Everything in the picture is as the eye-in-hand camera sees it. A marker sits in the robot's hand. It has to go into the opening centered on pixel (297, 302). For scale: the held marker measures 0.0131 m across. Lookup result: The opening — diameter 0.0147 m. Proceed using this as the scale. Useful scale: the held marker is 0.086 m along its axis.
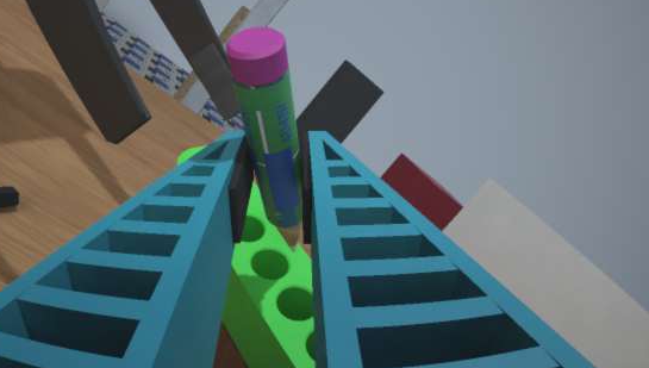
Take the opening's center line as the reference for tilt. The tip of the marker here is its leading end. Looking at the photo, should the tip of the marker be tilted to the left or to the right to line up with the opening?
To the left.

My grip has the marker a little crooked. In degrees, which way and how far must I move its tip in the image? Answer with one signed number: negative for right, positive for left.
14°

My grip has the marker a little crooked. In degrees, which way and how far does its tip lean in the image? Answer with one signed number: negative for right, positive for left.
-14°

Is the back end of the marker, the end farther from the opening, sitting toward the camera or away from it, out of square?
Toward the camera

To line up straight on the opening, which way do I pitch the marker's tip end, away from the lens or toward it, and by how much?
Toward the lens, 13°

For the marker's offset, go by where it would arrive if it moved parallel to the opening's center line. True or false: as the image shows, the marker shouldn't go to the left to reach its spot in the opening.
True

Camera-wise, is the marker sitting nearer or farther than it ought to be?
farther

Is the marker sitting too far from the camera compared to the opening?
Yes

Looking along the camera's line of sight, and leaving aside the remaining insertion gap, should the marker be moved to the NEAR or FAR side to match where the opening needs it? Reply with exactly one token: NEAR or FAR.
NEAR
